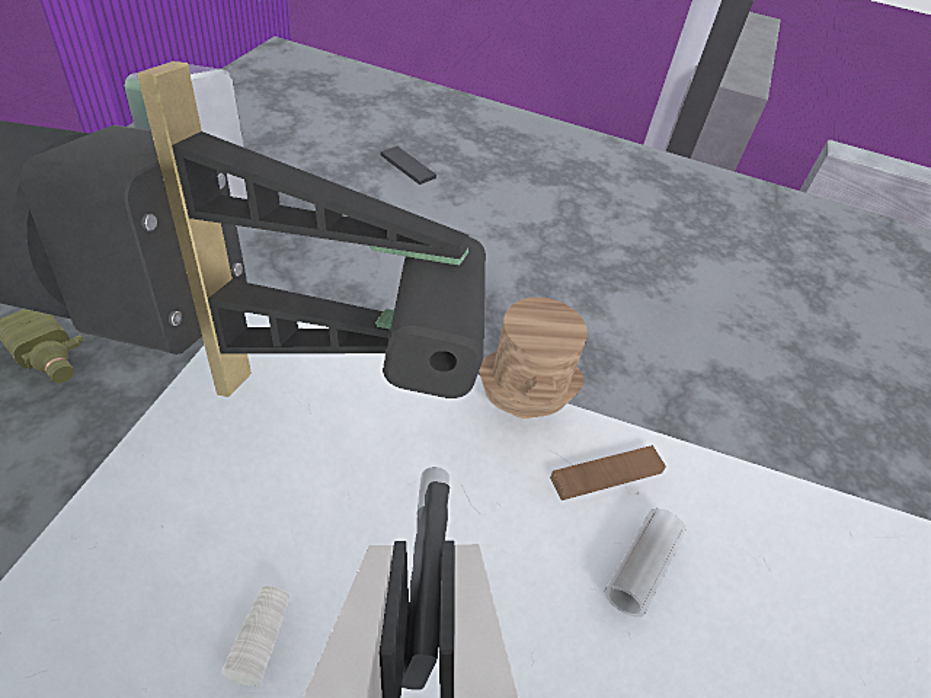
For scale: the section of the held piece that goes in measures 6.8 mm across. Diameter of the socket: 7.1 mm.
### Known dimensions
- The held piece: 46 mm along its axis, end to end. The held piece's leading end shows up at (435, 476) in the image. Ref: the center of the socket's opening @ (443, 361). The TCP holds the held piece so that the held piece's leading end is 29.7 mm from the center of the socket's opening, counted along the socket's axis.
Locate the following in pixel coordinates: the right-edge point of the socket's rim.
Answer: (456, 362)
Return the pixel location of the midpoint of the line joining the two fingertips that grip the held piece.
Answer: (425, 573)
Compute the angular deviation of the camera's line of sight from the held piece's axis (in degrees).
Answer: 50°
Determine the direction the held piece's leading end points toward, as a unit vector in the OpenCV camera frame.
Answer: [0.03, -0.63, 0.77]
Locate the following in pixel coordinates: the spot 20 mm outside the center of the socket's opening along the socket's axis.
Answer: (438, 415)
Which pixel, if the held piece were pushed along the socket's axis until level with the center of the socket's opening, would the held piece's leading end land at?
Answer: (442, 390)
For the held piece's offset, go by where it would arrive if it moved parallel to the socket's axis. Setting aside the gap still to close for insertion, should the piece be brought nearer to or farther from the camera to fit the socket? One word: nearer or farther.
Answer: nearer
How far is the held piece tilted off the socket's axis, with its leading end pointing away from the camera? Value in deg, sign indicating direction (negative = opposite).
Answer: 0
